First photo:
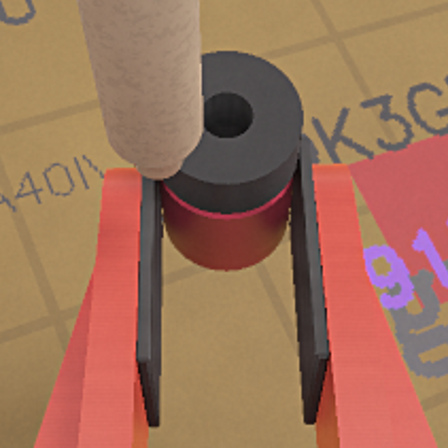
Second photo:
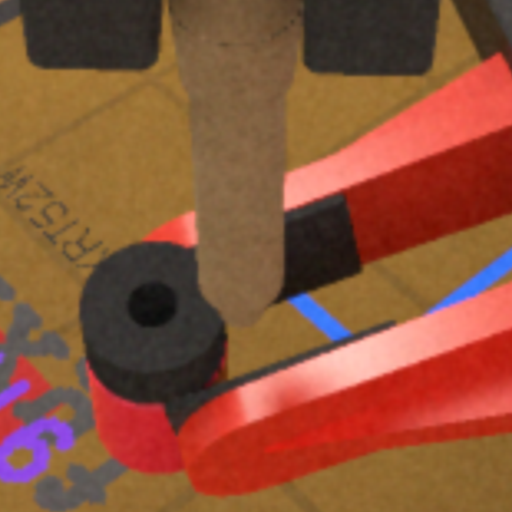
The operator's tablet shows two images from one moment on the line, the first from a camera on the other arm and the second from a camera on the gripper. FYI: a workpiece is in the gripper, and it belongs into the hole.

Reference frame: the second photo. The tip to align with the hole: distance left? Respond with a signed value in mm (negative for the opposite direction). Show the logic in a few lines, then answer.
Tip at (241, 308), hole at (152, 304)
Gap along the axis ≈ 5.8 mm
Pushed straight in, it lands at (241, 337)
Its miss has a component of 87.1 px right
Scale that way ≈ 10.06 px/mm
Offset = 87.1 / 10.06 = 8.7 mm
Final answer: 8.7
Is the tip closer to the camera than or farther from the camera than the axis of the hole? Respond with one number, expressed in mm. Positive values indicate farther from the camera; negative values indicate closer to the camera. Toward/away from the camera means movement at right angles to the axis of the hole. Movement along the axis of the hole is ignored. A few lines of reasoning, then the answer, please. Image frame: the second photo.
The second photo: tip at (241, 308), hole at (152, 304)
The first photo: tip at (158, 157), hole at (226, 115)
Let g be the gap along the axis, d the offset away from the second photo's camera, and s the offset to the right in the second photo
s ≈ 8.7 mm
In the second photo it looks -1.3 mm out along the axis: 0.5 g + 0.87 d - 0.04 s = -1.3
In the first photo it looks -3.8 mm out along the axis: 0.5 g - 0.16 d - 0.85 s = -3.8
Solving: g = 5.8 mm, d = -4.4 mm
Final answer: -4.4
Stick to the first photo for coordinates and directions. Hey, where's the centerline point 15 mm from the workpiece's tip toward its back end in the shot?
(146, 63)
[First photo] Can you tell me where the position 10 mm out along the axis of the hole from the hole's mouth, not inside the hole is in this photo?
(227, 57)
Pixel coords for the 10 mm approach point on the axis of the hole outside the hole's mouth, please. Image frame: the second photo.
(148, 251)
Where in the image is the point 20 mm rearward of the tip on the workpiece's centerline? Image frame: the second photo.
(239, 193)
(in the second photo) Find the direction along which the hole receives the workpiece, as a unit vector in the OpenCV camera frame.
[-0.02, 0.69, 0.72]
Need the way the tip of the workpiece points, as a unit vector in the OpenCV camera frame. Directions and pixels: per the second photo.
[-0.02, 0.69, 0.72]
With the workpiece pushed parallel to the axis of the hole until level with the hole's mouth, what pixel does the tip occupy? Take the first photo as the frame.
(162, 186)
